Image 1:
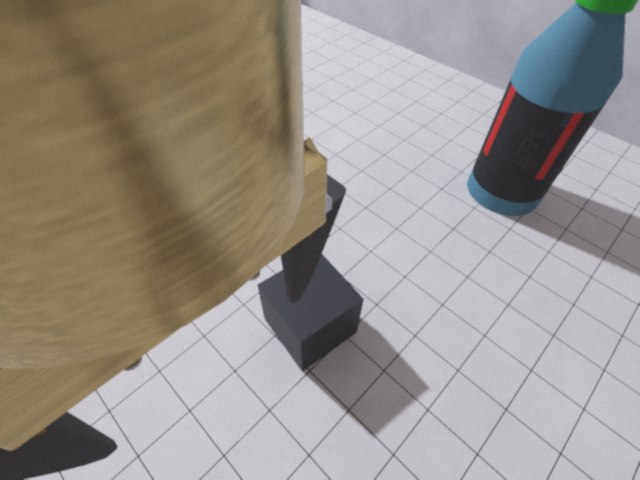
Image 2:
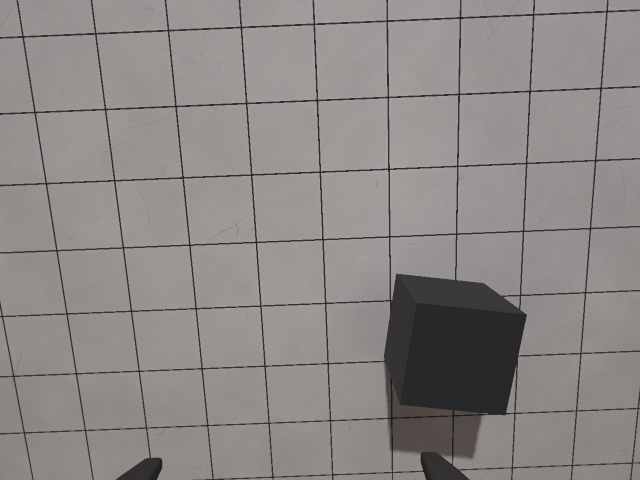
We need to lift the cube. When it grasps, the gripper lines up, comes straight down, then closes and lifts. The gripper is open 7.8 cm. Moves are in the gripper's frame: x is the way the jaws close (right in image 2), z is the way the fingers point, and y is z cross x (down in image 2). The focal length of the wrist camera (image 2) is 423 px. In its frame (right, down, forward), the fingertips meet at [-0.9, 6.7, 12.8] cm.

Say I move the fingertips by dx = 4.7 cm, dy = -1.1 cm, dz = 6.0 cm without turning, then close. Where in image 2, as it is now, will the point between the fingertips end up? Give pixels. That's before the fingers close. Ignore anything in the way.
[406, 341]

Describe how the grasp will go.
It's held firmly, and lifts cleanly.

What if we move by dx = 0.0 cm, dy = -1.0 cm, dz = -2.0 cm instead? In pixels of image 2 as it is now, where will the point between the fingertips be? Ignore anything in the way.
[285, 478]

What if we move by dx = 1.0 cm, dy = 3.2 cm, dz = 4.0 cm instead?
[325, 461]

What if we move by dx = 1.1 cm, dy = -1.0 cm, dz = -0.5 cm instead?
[329, 439]
